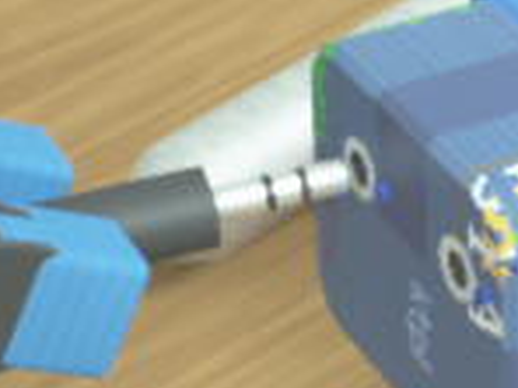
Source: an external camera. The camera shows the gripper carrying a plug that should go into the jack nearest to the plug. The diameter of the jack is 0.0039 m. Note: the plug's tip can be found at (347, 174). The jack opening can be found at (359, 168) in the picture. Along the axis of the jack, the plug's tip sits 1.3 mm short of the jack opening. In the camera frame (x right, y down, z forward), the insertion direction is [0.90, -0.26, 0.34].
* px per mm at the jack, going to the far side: 3.8
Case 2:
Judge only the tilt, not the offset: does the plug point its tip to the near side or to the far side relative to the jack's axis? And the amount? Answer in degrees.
12° to the near side
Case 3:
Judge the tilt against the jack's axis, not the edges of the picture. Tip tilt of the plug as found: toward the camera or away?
As found, the tip is tilted 12° toward the camera.
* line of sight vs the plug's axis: 80°
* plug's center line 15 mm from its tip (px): (200, 208)
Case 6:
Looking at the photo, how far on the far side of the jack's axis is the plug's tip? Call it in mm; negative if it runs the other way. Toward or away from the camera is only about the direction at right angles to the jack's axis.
0.0
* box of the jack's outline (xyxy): [350, 149, 368, 187]
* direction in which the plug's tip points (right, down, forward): [0.96, -0.22, 0.15]
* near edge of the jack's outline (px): (366, 166)
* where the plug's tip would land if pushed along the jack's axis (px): (359, 170)
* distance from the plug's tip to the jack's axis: 0.2 mm
